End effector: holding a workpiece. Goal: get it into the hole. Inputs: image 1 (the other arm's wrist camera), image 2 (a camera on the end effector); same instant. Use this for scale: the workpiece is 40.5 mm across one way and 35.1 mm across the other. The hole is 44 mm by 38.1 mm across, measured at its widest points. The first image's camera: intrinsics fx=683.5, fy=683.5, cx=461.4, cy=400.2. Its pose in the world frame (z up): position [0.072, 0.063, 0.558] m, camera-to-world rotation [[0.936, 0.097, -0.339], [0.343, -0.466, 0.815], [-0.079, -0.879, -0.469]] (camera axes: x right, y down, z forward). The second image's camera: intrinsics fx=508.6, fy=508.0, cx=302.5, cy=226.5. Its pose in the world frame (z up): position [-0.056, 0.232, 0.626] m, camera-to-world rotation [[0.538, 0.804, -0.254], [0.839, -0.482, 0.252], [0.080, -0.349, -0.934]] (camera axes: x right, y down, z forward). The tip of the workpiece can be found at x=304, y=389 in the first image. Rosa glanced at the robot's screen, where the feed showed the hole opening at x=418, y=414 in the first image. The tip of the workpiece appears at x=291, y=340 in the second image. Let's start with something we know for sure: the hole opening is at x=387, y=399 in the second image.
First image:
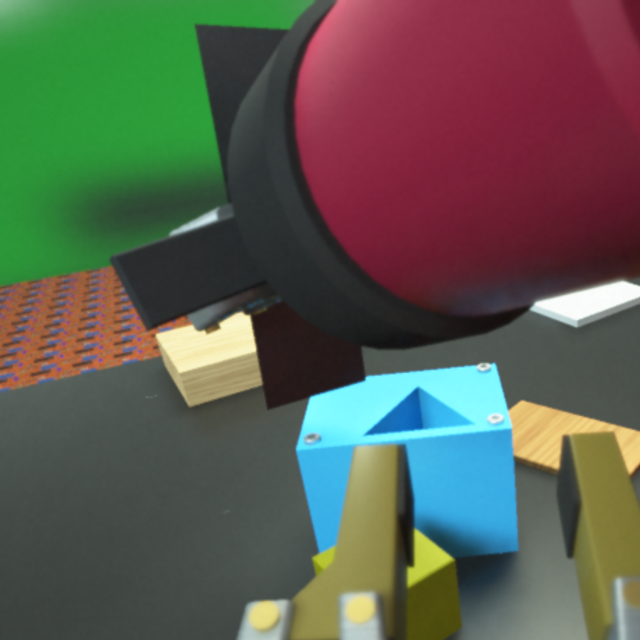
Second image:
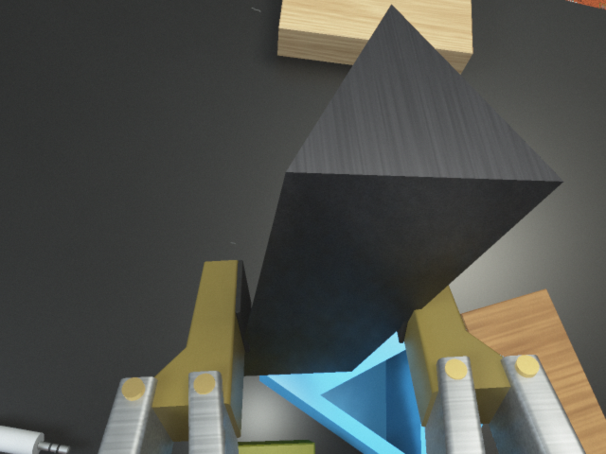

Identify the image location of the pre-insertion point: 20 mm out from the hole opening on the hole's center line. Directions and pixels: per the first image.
x=413, y=368
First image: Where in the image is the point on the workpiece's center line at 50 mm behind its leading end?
x=281, y=255
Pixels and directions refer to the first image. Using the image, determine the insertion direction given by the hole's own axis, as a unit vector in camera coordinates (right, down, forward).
[0.08, 0.88, 0.47]
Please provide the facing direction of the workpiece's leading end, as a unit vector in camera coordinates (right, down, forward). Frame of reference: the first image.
[0.09, 0.95, 0.31]
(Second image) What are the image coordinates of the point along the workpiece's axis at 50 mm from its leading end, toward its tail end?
x=320, y=287
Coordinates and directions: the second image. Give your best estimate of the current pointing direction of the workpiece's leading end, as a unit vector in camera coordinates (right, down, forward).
[-0.17, 0.47, 0.86]
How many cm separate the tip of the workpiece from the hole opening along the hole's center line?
1.82 cm
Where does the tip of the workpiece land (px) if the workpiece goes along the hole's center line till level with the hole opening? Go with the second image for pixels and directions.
x=289, y=346
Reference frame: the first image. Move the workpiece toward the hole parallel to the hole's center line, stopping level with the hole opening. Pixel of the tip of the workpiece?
x=312, y=430
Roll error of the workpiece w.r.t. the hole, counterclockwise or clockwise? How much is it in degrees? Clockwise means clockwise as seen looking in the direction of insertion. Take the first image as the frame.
Counterclockwise, 37°
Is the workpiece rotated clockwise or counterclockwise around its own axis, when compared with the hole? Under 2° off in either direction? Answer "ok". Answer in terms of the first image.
Counterclockwise
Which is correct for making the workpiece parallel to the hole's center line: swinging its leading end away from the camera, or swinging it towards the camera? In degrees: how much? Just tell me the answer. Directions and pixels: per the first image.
Away, 10°
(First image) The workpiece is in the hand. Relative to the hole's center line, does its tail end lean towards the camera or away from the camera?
Away
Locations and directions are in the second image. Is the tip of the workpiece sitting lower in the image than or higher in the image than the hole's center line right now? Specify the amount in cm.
Higher, 1.90 cm
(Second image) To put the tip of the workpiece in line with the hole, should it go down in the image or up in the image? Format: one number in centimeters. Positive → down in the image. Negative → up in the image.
1.90
